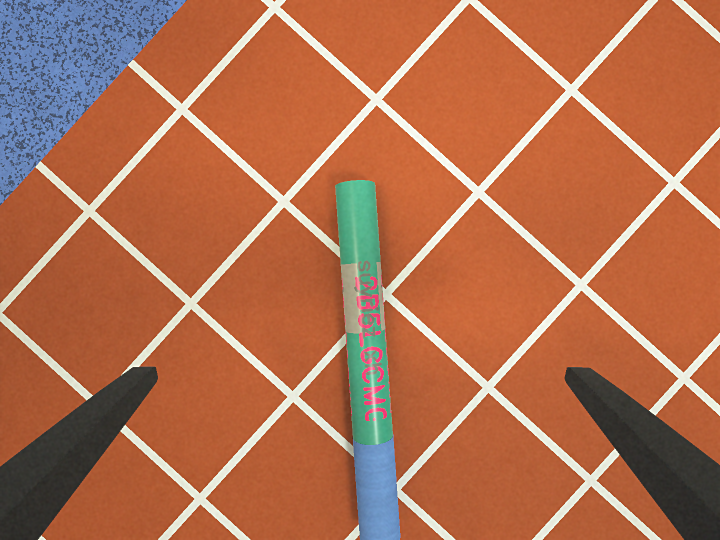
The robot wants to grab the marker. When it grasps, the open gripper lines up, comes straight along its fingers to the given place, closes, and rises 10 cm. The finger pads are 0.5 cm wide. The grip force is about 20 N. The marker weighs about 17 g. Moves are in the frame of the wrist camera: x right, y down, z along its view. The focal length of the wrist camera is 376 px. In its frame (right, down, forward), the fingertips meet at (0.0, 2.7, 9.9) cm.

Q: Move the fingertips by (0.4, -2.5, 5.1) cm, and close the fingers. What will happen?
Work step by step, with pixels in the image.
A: Open fingertips: (234, 274) and (505, 274)
Their height above the table: 0.8 cm
Way in: clear.
The fingers overlap it by 1.0 cm from their tips.
Width at the pads: 1.5 cm
Once gripped, the pads press on it head-on.
Weight: about 17 g
Center of mass: (367, 361)
The pads can hold that.
Answer: It's held firmly, and lifts cleanly.

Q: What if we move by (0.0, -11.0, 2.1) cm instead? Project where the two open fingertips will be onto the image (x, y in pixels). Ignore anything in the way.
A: (192, 10) and (529, 9)

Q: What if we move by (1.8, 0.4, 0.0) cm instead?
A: (223, 387) and (632, 388)

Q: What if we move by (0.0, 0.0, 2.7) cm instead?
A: (200, 350) and (521, 351)

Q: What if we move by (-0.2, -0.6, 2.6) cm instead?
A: (192, 334) and (516, 334)
